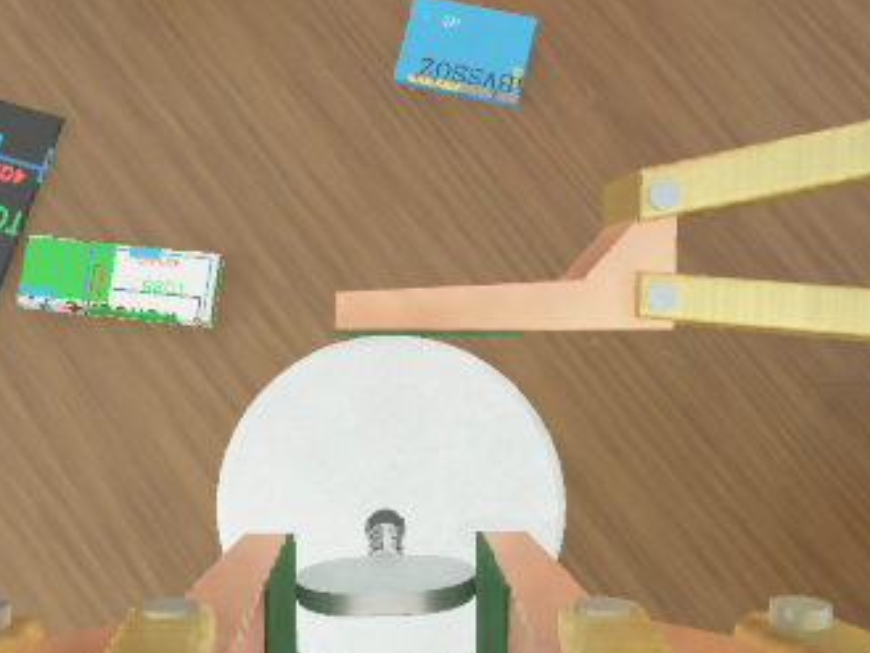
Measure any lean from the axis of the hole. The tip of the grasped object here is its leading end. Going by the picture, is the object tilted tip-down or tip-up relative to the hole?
tip-up
